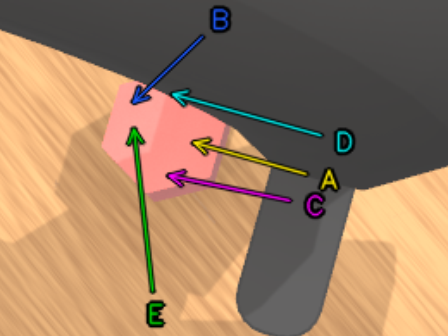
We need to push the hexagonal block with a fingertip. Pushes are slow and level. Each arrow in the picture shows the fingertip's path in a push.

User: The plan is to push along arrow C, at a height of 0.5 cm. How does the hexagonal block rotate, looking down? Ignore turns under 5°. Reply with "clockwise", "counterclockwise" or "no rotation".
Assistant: clockwise
